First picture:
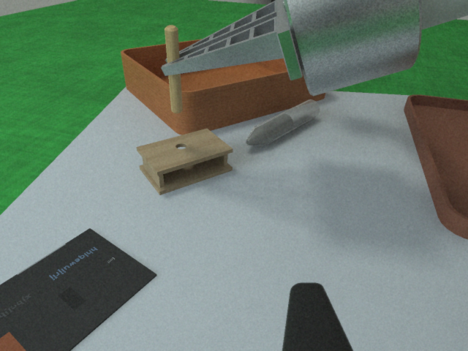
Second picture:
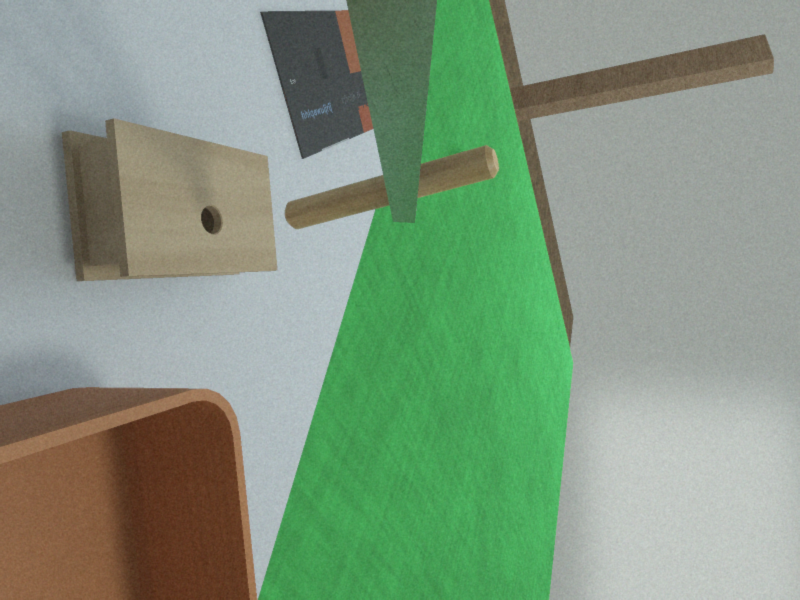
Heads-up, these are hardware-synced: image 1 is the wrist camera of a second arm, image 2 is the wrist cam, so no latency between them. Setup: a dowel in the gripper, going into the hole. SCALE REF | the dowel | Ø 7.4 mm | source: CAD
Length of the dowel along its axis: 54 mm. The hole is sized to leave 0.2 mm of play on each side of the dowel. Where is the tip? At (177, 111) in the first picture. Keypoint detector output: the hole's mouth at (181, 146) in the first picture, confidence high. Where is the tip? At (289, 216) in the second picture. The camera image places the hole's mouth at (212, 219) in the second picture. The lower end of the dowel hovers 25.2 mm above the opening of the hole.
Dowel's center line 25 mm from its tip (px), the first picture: (174, 76)
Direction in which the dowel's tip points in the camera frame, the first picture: [-0.05, 0.74, 0.67]
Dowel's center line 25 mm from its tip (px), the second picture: (377, 192)
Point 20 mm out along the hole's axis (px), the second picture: (271, 210)
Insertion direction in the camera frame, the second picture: [-0.90, 0.06, 0.43]
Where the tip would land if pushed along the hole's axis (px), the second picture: (214, 227)
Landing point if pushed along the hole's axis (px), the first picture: (179, 145)

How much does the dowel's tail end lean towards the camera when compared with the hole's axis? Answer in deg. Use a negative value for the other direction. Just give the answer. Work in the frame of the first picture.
7

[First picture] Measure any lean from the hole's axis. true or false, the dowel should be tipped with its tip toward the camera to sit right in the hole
true

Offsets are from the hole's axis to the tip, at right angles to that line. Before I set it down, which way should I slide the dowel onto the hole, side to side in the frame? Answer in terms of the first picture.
Right

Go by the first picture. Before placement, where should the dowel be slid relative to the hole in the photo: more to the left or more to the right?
It should be slid more to the right.

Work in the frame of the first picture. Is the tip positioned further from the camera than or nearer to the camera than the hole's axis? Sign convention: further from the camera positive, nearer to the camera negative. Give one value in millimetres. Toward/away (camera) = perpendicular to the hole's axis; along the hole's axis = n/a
1.6

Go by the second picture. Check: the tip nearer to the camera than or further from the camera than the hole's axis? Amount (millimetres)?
Further, 0.3 mm
